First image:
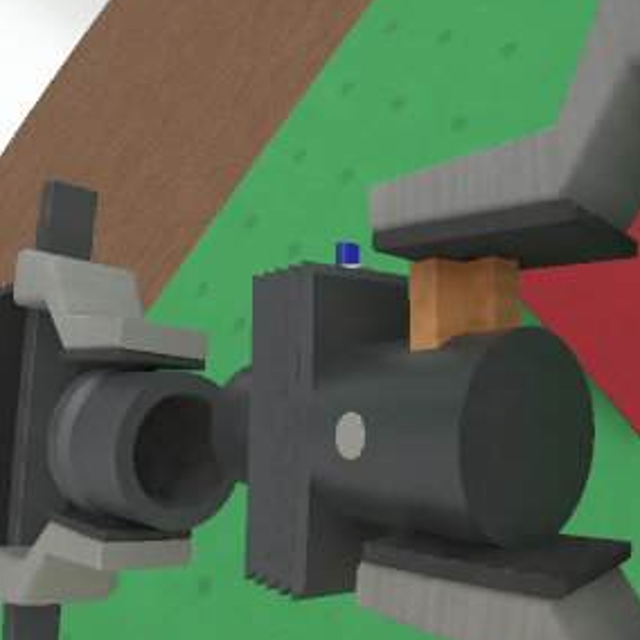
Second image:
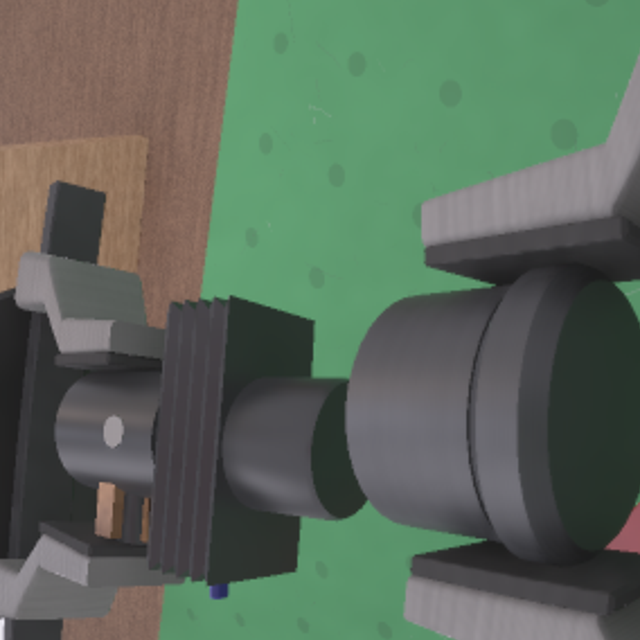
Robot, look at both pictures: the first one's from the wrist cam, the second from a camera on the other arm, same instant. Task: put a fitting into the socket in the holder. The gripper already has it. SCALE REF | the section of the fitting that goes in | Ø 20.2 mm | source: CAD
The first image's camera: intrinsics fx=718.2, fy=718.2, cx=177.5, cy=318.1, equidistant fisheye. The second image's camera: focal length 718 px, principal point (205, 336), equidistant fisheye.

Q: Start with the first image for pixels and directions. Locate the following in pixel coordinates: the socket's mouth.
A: (183, 452)

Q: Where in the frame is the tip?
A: (264, 425)

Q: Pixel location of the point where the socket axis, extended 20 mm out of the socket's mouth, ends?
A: (262, 463)

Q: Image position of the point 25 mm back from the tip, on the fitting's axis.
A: (361, 431)

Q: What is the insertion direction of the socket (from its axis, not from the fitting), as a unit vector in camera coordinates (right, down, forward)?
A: [-0.59, 0.06, 0.80]

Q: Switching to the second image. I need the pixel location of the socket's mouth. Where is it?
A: (425, 411)

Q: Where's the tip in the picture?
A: (349, 450)

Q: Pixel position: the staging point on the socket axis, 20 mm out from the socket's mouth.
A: (313, 406)

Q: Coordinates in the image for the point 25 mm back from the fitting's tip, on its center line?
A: (215, 439)

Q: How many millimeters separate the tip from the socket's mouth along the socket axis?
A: 16.0 mm

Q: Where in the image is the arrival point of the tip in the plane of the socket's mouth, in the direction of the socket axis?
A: (440, 458)

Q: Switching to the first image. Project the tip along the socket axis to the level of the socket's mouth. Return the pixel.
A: (202, 419)

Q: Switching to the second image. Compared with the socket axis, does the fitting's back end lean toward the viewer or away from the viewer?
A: Toward

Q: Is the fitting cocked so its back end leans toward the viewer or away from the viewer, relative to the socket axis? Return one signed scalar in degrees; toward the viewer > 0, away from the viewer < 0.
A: 13

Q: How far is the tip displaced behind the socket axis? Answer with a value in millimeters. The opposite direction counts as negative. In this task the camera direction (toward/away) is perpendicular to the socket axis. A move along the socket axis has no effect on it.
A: 3.8

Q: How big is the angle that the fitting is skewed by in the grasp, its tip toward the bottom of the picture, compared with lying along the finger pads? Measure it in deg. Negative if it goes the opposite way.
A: -1

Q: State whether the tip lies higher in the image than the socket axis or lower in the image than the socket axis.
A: Lower

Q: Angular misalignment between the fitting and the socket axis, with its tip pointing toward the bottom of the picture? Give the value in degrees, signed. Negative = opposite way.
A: -1

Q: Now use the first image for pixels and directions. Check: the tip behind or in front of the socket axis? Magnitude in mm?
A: 3.2 mm behind

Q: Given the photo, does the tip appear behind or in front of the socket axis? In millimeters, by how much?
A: 3.2 mm behind
